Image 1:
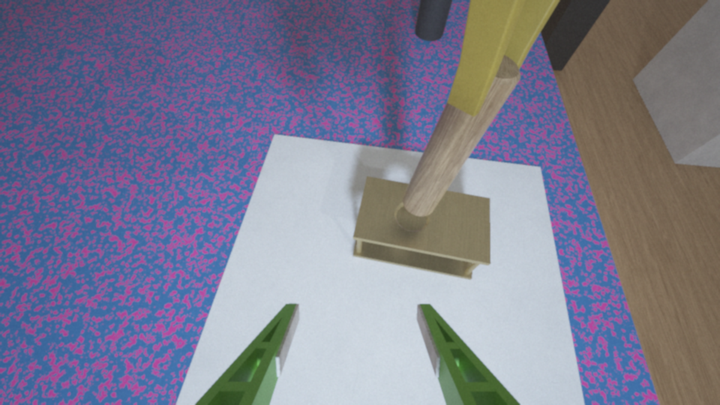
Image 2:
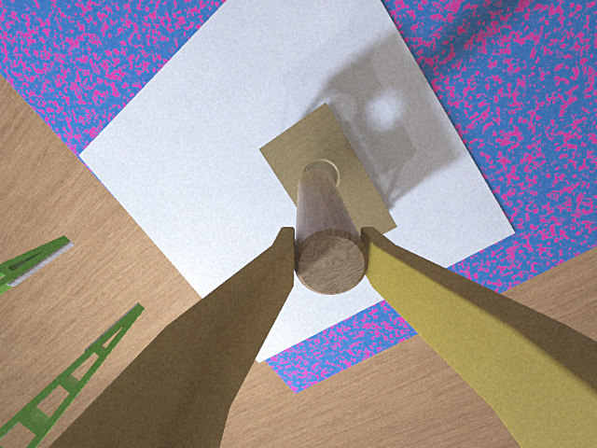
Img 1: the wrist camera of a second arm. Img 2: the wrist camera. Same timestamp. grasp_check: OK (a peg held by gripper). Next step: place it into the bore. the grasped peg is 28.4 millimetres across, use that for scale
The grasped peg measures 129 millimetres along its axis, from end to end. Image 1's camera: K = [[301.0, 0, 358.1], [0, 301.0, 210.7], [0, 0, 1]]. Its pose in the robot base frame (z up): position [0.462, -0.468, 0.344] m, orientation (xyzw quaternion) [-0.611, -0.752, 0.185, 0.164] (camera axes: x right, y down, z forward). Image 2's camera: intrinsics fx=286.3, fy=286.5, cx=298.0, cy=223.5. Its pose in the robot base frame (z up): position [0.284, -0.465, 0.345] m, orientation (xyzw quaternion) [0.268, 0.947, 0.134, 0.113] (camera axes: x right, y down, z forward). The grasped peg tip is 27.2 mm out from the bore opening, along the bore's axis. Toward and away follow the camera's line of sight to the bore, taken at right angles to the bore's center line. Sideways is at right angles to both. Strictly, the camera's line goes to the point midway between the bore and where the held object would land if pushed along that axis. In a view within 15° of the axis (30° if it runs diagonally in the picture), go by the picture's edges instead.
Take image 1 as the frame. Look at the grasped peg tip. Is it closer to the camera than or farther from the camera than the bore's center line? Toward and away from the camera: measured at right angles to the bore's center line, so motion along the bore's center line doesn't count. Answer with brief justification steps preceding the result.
Tip at x=417, y=203, bore at x=412, y=215
Gap along the axis ≈ 27.2 mm
Pushed straight in, it lands at x=412, y=217
Its miss has a component of 2.1 px closer to the camera
Scale that way ≈ 0.92 px/mm
Offset = 2.1 / 0.92 = 2.3 mm
Final answer: Closer
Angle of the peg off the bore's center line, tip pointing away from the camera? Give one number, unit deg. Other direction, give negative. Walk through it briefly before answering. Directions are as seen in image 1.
If it were straight, the peg would be seen about 32° from end-on
It's seen about 39° from end-on
Its tail end leans 39 - 32 = 7° farther from the camera, so its tip points closer to the camera
Final answer: -7
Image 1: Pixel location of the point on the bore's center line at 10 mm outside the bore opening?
x=414, y=210
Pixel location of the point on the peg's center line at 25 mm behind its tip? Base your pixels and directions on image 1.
x=427, y=186
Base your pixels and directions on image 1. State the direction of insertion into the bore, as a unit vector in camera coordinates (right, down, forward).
[-0.02, 0.48, 0.88]
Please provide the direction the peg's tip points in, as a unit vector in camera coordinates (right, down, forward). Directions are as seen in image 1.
[-0.14, 0.53, 0.84]
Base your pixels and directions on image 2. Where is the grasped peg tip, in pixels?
x=316, y=185
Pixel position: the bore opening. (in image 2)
x=320, y=178
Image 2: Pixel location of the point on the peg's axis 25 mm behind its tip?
x=317, y=193
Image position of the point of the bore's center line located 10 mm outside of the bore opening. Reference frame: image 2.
x=320, y=180
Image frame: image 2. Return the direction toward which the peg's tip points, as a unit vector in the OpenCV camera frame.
[0.01, -0.36, 0.93]
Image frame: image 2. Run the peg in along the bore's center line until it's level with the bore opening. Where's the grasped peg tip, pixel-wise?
x=318, y=179
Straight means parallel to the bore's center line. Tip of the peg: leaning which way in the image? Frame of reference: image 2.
Left
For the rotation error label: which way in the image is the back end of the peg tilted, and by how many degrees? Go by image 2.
Right, 7°
